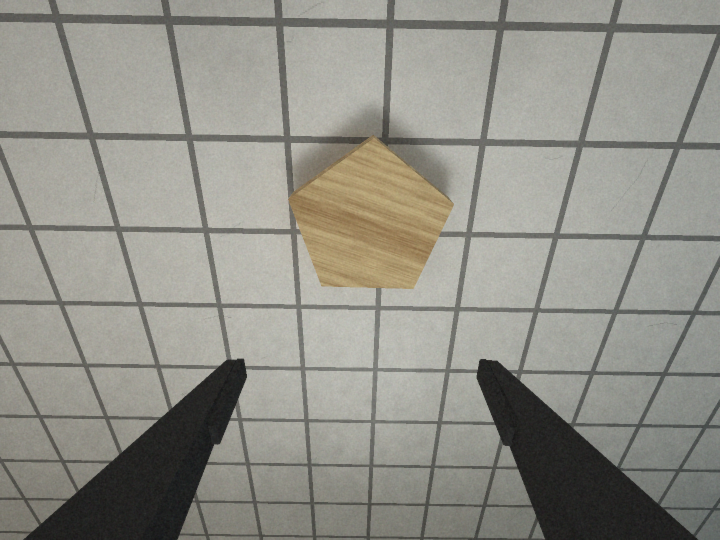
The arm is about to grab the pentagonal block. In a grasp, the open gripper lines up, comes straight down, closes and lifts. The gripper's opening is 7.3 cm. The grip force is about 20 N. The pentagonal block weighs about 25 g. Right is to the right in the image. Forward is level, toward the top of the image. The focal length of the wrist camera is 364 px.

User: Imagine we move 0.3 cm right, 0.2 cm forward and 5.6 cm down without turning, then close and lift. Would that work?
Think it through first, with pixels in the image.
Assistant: Open fingertips: [287, 279] and [449, 279]
Their height above the table: 1.9 cm
Way in: clear.
Between the pads: nothing. They close 0.7 cm short of it.
Answer: No

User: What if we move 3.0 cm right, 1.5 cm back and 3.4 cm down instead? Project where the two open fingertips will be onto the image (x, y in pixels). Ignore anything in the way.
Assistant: [345, 341] and [520, 341]

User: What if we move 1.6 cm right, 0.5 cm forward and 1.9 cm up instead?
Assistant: [284, 400] and [562, 401]
